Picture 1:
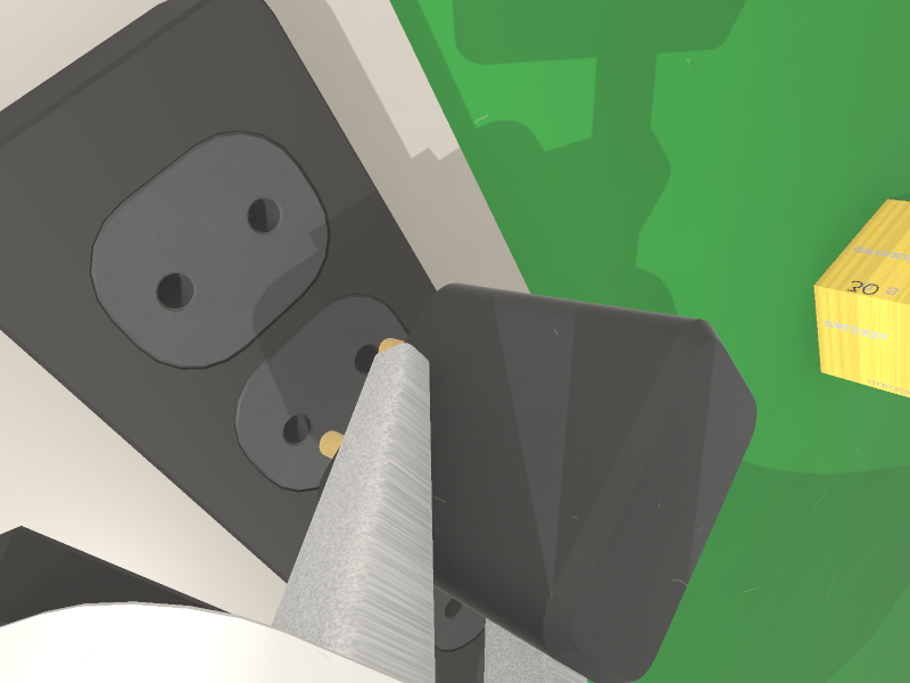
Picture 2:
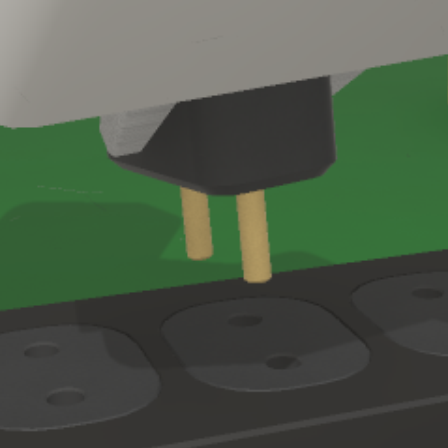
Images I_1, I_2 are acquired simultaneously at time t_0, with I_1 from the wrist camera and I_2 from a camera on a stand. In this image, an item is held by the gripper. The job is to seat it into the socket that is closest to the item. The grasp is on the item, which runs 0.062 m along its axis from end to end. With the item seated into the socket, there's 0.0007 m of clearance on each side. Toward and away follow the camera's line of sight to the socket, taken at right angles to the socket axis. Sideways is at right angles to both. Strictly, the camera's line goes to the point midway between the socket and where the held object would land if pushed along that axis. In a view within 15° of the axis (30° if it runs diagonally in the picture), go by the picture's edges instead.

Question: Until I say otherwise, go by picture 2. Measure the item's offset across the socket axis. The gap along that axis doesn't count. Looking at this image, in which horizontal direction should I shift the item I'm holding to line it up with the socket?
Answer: To the right.
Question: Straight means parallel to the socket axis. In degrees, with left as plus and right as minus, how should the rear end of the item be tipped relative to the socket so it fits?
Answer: -5°
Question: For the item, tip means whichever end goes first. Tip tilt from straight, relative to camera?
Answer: 4° toward the camera.
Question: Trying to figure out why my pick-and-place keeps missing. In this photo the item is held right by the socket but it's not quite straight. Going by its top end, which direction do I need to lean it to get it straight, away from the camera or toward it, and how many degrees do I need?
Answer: Toward the camera, 4°
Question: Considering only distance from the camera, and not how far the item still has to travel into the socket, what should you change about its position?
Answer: Move it farther from the camera
